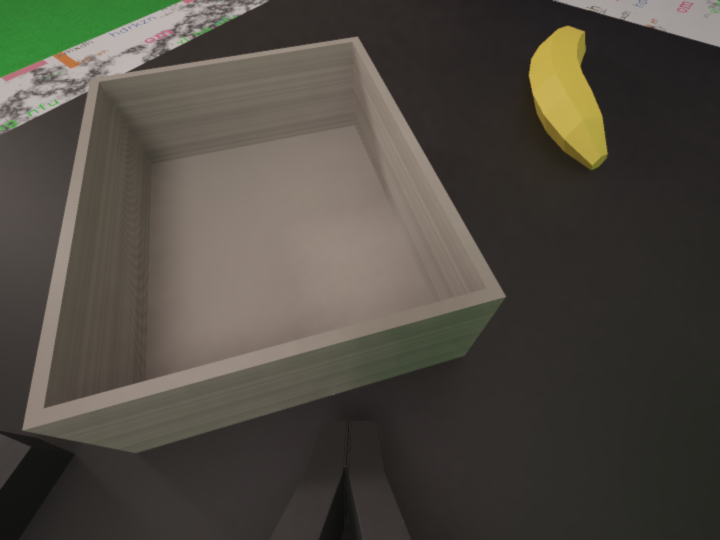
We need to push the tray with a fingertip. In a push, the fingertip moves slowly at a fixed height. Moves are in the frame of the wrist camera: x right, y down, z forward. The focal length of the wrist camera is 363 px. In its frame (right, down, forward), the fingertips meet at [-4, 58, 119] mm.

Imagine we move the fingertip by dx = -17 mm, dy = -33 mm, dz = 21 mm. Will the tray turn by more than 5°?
No.

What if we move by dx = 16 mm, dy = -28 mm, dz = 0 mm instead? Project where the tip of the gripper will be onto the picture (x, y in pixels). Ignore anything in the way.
[398, 361]

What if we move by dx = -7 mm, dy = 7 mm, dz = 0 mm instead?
[327, 469]
